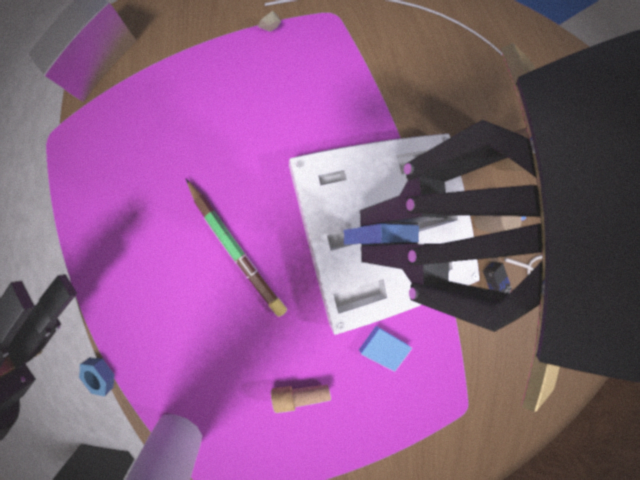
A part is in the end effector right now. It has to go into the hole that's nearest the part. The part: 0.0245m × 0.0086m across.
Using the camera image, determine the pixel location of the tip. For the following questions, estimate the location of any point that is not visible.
[361, 237]
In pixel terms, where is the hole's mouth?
[347, 238]
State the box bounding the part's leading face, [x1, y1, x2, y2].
[343, 229, 377, 244]
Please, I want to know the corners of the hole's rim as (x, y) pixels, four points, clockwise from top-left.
[326, 235], [364, 225], [368, 240], [330, 251]
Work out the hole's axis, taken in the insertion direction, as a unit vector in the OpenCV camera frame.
[-0.14, -0.04, 0.99]
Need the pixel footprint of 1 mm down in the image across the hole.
1.5
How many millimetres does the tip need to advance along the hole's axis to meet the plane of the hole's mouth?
Unclear from nearly end-on: probably 0 to 19 mm. A side view would help.
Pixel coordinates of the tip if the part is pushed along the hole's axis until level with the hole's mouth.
[354, 236]
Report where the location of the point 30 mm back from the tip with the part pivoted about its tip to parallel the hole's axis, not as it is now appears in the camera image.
[379, 238]
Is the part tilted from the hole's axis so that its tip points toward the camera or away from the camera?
toward
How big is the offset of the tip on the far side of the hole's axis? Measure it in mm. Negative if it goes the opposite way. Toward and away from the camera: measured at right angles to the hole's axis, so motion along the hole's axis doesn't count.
+5
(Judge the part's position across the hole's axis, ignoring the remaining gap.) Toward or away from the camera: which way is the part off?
Away from the camera
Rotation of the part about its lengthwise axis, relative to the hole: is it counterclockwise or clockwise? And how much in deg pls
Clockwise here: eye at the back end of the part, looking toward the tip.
clockwise, 14°
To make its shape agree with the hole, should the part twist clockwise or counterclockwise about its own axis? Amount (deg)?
counterclockwise, 14°
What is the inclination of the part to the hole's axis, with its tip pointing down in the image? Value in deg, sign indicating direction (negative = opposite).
+6
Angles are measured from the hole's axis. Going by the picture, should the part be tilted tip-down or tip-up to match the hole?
tip-up
